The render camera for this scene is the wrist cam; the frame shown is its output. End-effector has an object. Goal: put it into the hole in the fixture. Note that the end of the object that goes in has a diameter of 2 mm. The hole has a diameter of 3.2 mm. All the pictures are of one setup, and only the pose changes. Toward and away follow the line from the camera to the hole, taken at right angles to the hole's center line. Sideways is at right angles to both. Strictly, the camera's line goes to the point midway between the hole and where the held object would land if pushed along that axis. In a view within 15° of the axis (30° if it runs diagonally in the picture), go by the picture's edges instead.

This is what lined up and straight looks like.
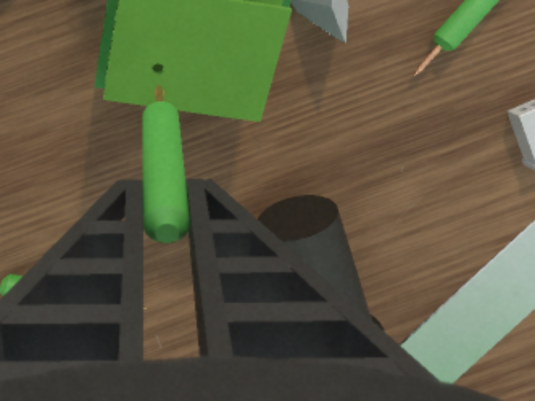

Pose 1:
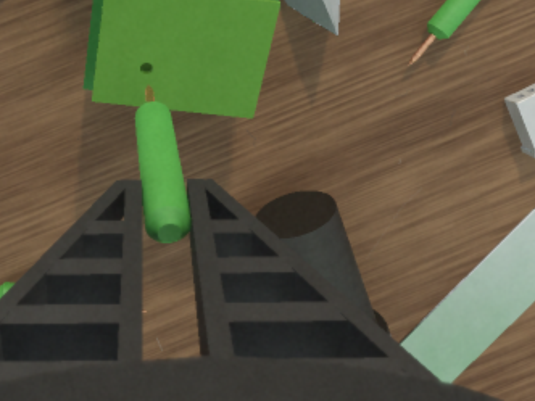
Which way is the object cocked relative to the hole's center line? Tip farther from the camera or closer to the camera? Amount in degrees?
0°
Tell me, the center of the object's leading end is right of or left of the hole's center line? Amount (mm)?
0.2 mm right
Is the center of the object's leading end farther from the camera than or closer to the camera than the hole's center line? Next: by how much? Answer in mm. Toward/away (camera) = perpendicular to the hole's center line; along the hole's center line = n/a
1.7 mm farther

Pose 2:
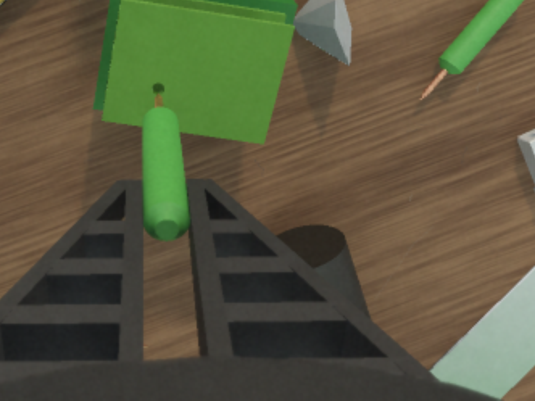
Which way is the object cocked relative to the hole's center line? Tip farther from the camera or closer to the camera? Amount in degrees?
0°
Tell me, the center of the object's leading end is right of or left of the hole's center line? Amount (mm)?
0.0 mm
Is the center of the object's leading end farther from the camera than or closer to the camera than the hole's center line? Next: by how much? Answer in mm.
0.0 mm

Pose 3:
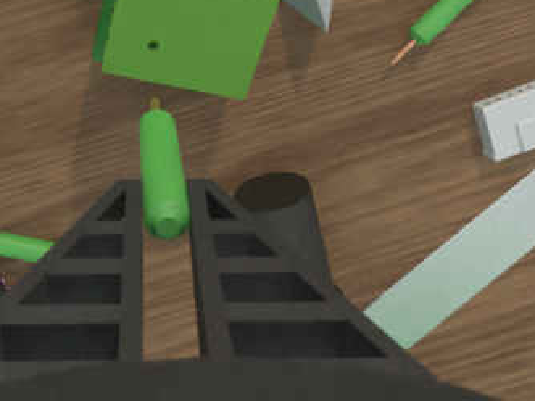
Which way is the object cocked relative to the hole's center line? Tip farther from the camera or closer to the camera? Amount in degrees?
7° farther
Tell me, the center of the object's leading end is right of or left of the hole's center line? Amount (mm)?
0.3 mm left
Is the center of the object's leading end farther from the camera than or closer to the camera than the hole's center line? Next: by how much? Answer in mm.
2.9 mm farther

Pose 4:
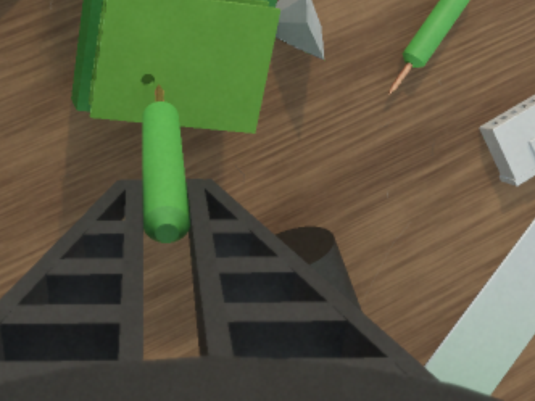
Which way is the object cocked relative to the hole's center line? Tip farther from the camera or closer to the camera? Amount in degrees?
6° closer
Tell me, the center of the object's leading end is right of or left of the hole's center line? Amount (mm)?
2.0 mm right
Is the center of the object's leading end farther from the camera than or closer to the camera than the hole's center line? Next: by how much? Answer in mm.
2.1 mm farther

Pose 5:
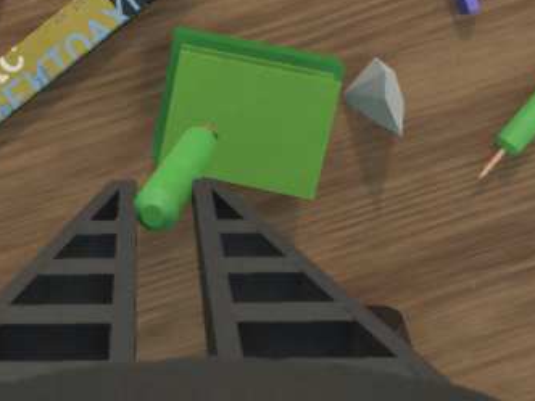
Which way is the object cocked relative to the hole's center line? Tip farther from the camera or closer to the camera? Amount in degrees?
0°
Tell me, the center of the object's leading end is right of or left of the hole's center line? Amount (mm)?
0.2 mm right
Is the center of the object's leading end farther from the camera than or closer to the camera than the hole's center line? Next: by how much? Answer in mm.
7.8 mm closer

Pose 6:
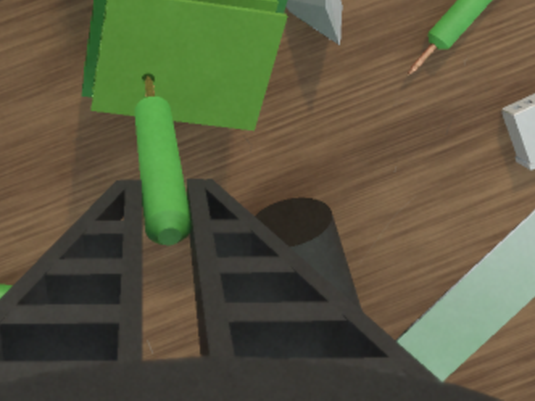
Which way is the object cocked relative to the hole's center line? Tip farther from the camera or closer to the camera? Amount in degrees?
2° closer
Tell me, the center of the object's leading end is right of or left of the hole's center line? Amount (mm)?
0.0 mm
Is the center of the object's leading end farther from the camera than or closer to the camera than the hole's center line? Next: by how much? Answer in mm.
1.6 mm closer
